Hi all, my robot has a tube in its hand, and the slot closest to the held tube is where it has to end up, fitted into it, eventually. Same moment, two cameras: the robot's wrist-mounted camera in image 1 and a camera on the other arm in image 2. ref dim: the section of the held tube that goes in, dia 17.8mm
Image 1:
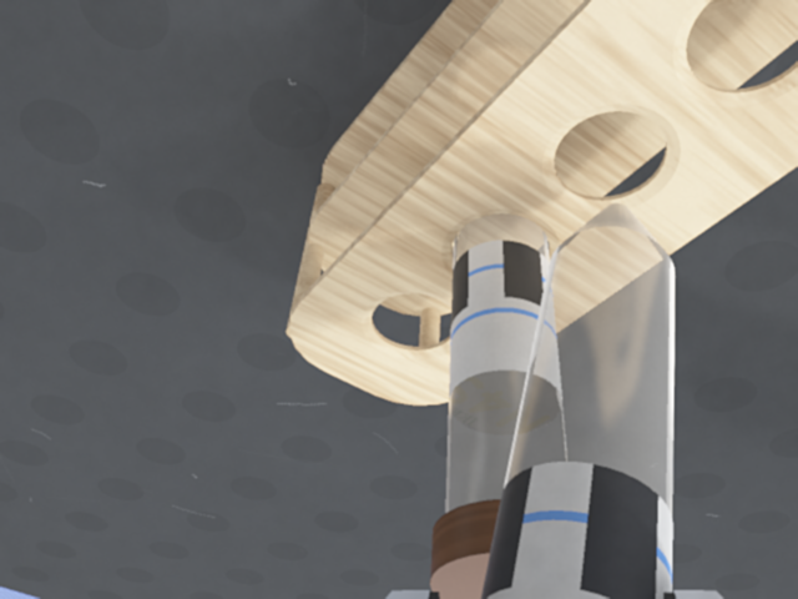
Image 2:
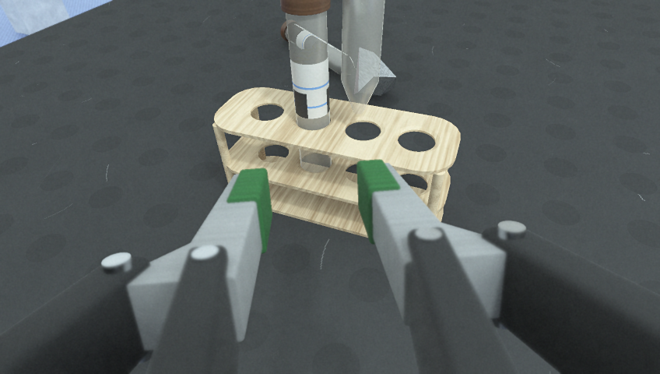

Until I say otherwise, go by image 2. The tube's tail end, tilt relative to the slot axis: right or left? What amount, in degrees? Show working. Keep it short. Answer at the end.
Leading end at x=358, y=112
30 mm back along its center line: x=361, y=48
If it were straight, that would be at x=359, y=53
The difference has a component of 1.7 px right
At about 2.25 px/mm, that's 1.7 / 2.25 = 0.8 mm
Its tail end leans asin(0.8 / 30) = 2° that way, so its leading end points left
So: 2° right
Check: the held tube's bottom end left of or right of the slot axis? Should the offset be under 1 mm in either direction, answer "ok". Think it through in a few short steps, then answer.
Leading end at x=358, y=112, slot at x=363, y=128
Gap along the axis ≈ 10.0 mm
Pushed straight in, it lands at x=357, y=129
Its miss has a component of 5.1 px left
Scale that way ≈ 1.98 px/mm
Offset = 5.1 / 1.98 = 2.6 mm
So: left
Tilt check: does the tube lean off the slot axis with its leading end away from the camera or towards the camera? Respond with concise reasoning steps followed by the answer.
If it were straight, the tube would be seen about 58° from end-on
It's seen about 71° from end-on
Its tail end leans 71 - 58 = 13° away from the camera, so its leading end points towards the camera
So: towards
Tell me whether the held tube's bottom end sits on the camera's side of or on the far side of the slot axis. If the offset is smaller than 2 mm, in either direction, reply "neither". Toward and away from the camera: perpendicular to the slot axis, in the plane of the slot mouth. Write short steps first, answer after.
Image 2: leading end at x=358, y=112, slot at x=363, y=128
Image 1: leading end at x=616, y=214, slot at x=610, y=162
Let g be the gap along the axis, d the offset away from image 2's camera, and s the offset to the right in image 2
s ≈ -2.6 mm
In image 2 it looks 7.5 mm out along the axis: 0.83 g + 0.56 d = 7.5
In image 1 it looks 8.4 mm out along the axis: 0.62 g - 0.48 d - 0.62 s = 8.4
Solving: g = 9.9 mm, d = -1.3 mm
So: neither
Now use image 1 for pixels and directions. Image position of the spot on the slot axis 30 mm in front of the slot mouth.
x=635, y=293
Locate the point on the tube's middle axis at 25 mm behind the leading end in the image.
x=605, y=317
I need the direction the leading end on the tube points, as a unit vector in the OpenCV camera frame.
[0.27, -0.65, 0.72]
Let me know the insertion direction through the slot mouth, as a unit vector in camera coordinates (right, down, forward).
[0.07, -0.74, 0.67]
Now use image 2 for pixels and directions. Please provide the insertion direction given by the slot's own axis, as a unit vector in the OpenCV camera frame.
[0.03, 0.74, 0.67]
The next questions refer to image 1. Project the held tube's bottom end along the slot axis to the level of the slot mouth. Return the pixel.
x=609, y=175
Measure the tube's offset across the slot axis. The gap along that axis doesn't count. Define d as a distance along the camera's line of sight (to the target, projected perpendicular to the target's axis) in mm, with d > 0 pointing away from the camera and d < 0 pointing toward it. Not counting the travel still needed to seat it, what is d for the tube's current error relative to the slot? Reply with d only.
2.8
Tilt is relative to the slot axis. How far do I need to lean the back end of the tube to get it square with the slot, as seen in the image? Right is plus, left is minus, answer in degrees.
9°
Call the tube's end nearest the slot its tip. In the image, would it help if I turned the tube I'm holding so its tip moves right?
No
